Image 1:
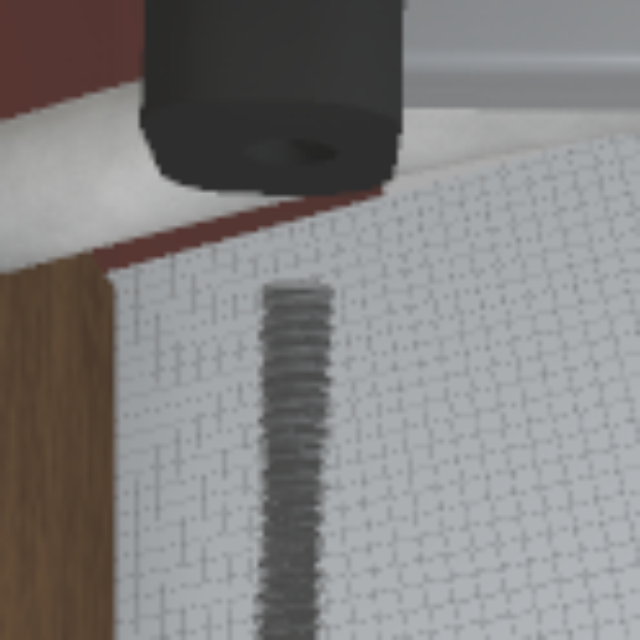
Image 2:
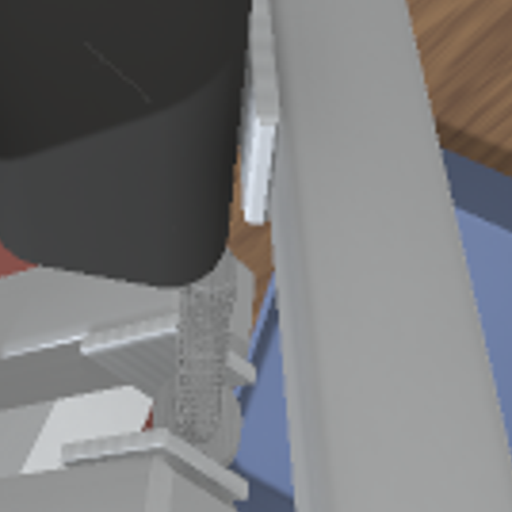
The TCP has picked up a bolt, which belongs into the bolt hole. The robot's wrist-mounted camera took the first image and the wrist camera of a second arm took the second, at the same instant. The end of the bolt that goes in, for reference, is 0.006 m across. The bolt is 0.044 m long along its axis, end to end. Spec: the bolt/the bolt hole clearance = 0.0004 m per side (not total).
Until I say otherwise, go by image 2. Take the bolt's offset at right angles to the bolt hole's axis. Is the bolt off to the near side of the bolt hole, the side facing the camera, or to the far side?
near
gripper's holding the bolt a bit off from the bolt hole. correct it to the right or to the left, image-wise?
to the left
